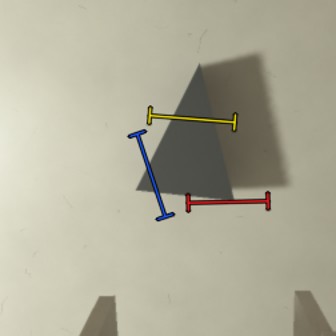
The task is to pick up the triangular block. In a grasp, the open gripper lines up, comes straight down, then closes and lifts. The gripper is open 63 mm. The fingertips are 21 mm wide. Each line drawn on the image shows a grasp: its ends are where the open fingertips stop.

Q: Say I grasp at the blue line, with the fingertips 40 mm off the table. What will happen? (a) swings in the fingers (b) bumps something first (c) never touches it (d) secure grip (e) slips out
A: c
